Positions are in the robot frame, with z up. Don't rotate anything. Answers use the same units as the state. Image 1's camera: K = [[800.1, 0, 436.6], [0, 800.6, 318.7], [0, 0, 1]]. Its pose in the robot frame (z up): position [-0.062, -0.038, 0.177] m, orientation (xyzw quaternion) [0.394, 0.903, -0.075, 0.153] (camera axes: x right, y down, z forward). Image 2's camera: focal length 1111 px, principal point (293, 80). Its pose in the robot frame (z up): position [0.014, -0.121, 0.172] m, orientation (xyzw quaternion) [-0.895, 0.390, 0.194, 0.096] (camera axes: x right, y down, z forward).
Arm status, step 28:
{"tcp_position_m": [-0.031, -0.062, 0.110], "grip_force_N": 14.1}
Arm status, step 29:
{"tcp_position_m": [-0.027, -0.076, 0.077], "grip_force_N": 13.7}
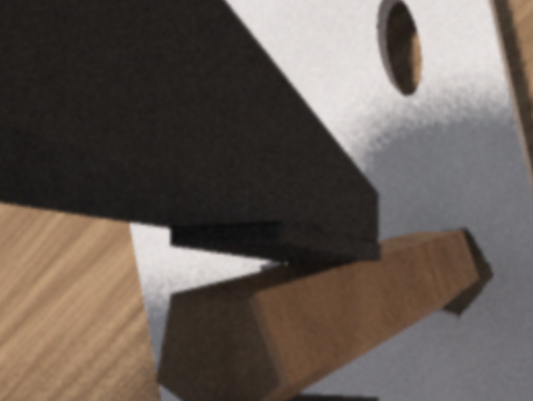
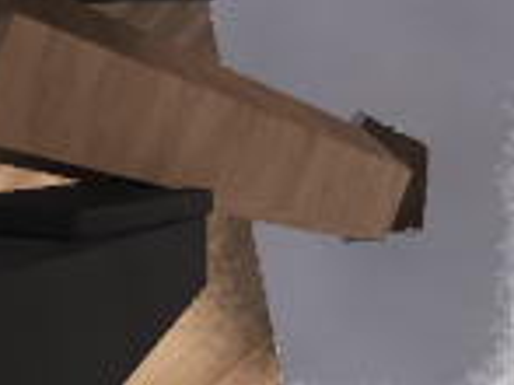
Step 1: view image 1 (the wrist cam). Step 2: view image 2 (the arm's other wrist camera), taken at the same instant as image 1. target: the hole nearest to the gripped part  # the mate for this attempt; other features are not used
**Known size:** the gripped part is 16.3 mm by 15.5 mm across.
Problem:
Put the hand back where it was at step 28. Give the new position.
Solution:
[-0.031, -0.062, 0.110]
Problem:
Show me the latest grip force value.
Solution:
13.7 N
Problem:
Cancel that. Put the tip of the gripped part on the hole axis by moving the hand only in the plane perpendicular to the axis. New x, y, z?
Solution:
[-0.026, -0.075, 0.077]
